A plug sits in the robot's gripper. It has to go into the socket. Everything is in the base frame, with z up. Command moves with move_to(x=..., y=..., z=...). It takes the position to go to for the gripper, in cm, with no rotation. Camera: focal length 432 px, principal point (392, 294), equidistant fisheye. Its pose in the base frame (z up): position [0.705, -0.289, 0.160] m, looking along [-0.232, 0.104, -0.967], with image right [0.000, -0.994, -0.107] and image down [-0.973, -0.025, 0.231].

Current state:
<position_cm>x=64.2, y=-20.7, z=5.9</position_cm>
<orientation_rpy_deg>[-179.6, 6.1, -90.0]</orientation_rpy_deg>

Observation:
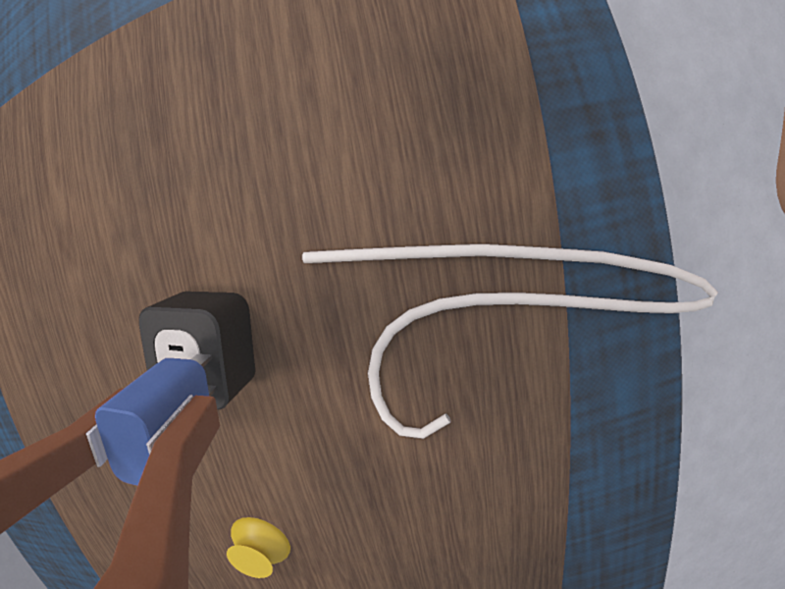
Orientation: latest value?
[-179.6, 6.1, -90.0]
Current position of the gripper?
x=64.2, y=-20.7, z=5.9
